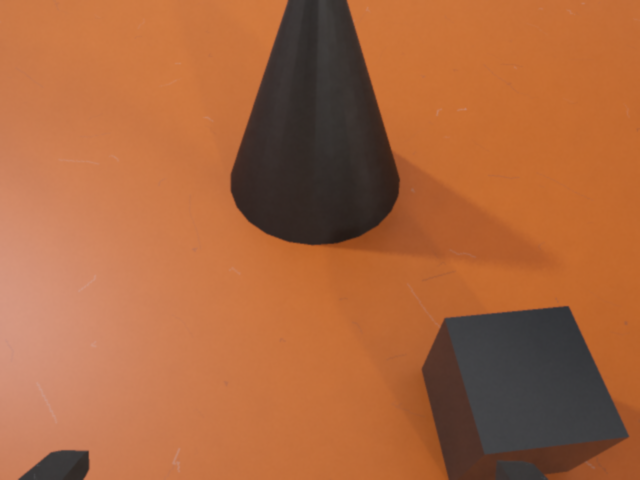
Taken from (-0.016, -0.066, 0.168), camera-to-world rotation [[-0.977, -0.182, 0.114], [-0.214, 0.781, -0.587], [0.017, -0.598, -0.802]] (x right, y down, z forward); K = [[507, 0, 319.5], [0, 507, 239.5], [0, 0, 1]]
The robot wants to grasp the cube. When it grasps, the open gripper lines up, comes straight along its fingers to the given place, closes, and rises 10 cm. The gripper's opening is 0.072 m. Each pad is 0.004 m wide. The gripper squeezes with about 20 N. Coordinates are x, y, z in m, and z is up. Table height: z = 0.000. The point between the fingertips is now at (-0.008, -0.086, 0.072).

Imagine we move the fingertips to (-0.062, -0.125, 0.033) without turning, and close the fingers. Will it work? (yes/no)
yes
